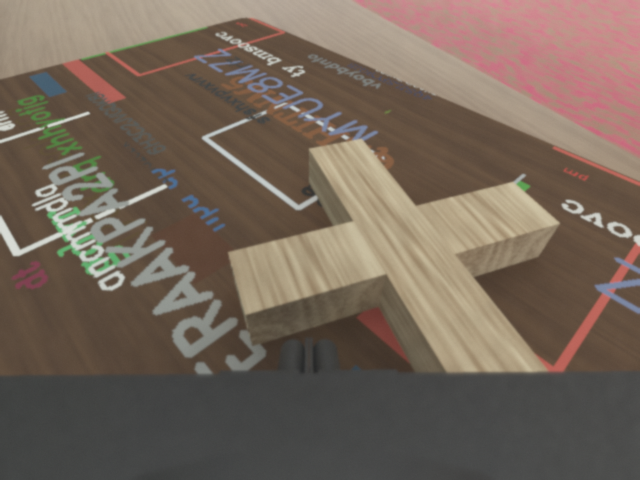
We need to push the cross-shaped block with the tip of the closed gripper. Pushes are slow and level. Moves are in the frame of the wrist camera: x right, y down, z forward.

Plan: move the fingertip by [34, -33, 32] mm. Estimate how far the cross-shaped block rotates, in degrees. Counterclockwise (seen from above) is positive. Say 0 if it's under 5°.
0
